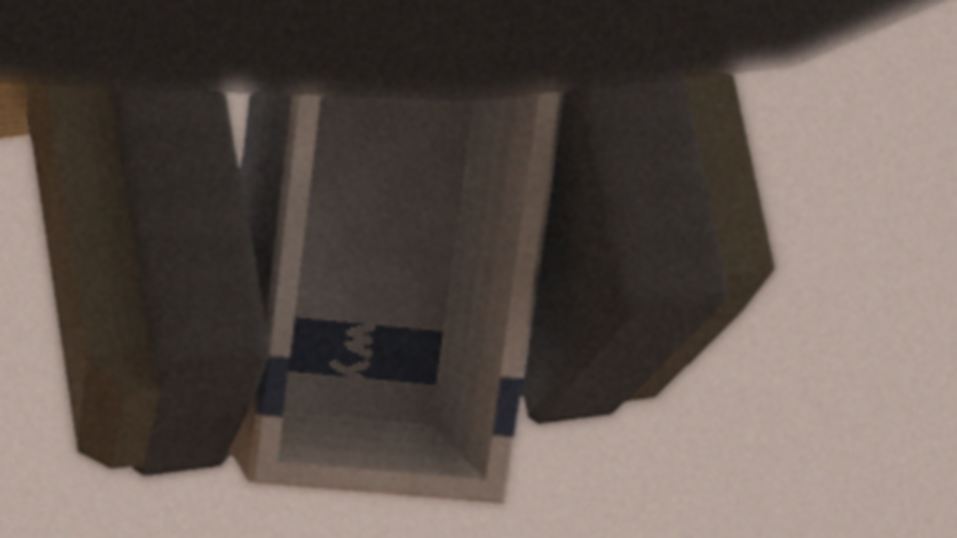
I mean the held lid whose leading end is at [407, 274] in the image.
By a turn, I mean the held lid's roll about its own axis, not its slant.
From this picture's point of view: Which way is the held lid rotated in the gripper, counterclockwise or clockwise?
Clockwise
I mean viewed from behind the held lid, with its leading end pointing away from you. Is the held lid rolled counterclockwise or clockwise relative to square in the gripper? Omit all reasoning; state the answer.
Counterclockwise
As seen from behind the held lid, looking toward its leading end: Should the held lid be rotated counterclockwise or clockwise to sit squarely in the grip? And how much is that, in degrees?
12° clockwise
